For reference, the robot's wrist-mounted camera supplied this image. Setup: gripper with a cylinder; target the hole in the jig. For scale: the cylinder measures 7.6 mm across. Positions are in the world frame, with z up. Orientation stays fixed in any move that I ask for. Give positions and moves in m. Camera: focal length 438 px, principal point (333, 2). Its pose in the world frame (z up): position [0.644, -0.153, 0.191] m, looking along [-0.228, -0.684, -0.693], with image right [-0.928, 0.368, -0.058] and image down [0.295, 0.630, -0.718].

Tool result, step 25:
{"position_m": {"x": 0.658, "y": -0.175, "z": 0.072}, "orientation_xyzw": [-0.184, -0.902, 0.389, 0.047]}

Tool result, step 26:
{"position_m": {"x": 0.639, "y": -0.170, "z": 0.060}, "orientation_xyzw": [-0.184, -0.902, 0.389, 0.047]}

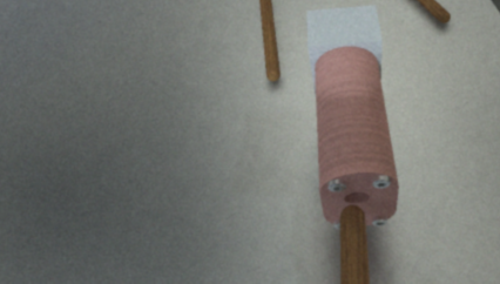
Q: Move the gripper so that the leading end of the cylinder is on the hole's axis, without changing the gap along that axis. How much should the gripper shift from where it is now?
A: {"x": -0.002, "y": 0.000, "z": 0.001}
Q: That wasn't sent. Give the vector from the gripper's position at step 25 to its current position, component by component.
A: {"x": -0.019, "y": 0.005, "z": -0.012}
